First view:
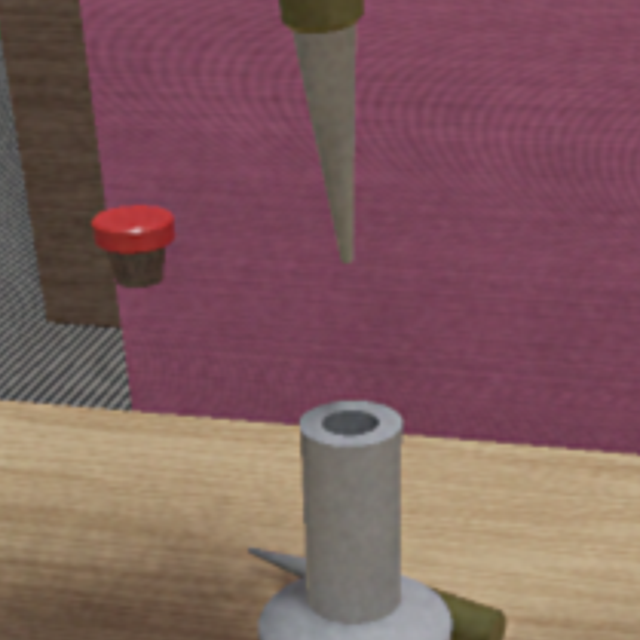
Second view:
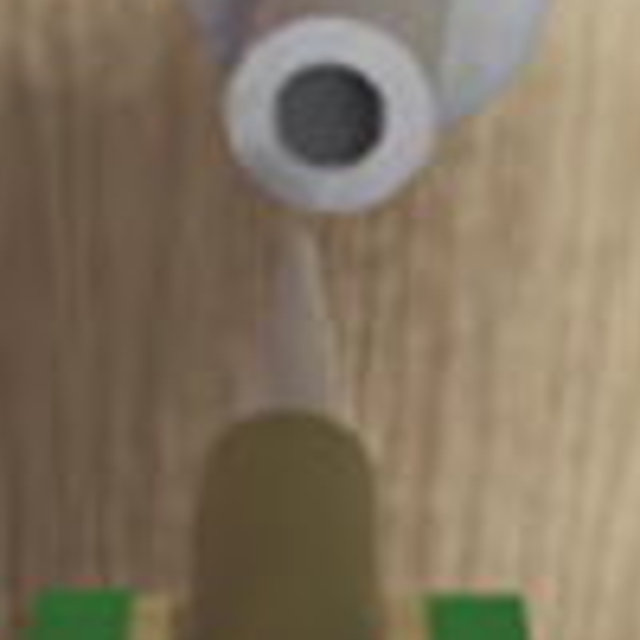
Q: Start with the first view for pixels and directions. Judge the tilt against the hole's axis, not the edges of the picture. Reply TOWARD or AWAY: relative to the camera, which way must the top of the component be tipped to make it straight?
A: AWAY

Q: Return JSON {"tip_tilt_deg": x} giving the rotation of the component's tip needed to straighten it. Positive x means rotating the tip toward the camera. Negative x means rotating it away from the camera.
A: {"tip_tilt_deg": 4}

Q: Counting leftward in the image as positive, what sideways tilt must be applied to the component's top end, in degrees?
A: -4°

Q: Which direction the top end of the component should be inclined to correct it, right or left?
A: It should be inclined to the right.

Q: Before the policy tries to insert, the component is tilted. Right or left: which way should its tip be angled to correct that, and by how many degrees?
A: Left, 4 degrees
